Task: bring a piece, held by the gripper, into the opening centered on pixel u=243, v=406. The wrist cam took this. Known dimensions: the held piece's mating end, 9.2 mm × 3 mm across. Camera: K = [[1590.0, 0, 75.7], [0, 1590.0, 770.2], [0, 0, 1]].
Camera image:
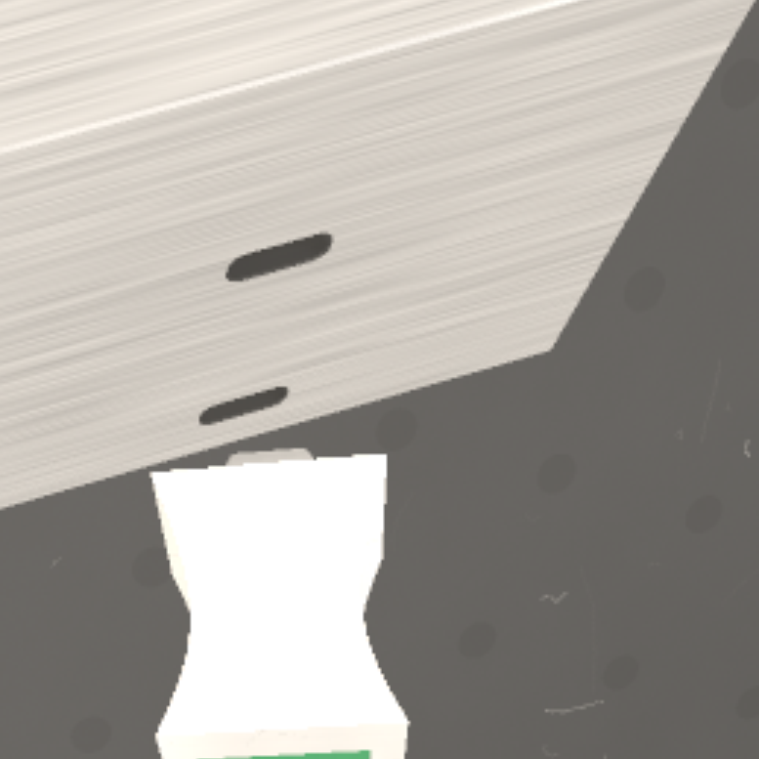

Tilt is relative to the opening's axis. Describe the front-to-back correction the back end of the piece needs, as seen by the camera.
Leaning away from the camera
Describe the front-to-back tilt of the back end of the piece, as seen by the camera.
Leaning toward the camera
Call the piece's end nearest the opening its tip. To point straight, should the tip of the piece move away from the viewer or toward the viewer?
toward
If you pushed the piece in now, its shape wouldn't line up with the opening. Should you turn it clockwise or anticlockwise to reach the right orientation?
Turn it clockwise.
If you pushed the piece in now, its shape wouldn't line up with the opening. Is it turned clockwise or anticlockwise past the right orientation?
It's turned anticlockwise past it.
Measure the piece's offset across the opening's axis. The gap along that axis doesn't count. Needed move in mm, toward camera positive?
-32.2 mm
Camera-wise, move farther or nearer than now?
Farther
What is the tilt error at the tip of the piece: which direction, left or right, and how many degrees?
Right, 16°
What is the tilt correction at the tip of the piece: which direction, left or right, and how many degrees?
Left, 16°
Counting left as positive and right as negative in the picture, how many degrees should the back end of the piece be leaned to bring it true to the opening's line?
-16°
